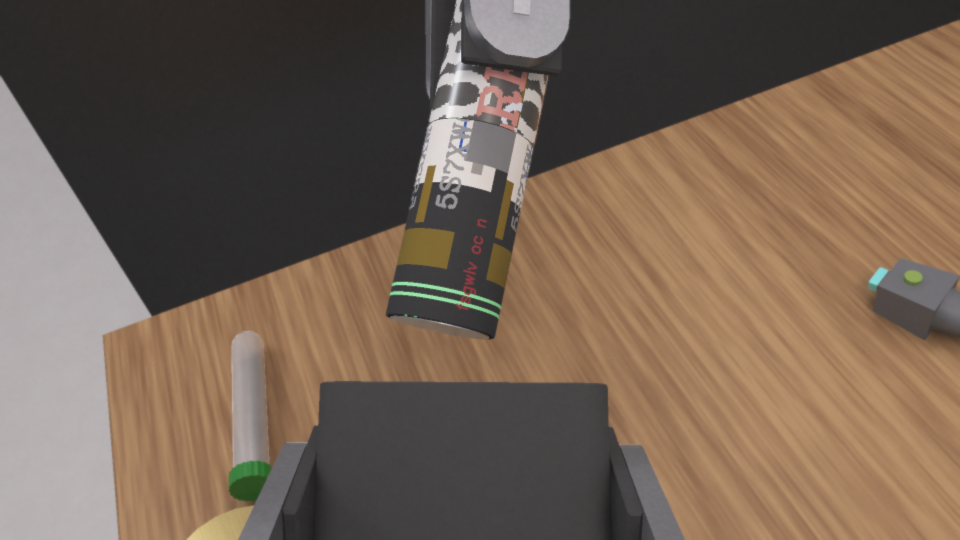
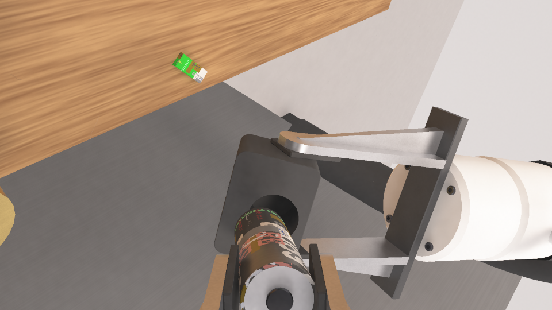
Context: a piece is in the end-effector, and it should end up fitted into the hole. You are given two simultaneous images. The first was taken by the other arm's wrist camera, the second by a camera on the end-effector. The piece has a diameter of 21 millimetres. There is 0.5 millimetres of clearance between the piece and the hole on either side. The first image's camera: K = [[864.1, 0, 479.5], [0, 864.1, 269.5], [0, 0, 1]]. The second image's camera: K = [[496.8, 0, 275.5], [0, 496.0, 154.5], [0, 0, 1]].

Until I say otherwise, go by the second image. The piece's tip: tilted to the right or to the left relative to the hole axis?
left
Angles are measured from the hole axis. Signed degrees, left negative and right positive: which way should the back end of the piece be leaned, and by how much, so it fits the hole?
-5°
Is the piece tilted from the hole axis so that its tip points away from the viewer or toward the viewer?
away
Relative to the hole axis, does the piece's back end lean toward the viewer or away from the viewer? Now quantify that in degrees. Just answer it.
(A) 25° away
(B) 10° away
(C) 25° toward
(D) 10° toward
D
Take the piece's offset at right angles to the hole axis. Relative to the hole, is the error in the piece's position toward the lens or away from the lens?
Away from the lens
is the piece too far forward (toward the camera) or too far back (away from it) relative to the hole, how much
too far back, 1.1 mm
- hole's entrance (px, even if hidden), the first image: (451, 388)
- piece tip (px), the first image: (439, 328)
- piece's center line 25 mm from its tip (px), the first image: (467, 201)
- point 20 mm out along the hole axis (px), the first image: (452, 279)
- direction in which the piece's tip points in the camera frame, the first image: [-0.20, 0.97, -0.16]
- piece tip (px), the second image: (260, 232)
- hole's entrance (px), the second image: (273, 218)
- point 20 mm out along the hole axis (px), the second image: (273, 239)
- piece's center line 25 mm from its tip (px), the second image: (265, 250)
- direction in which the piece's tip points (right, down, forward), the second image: [-0.11, -0.11, 0.99]
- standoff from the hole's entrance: 11.7 mm
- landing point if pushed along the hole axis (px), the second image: (260, 220)
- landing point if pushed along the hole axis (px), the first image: (438, 390)
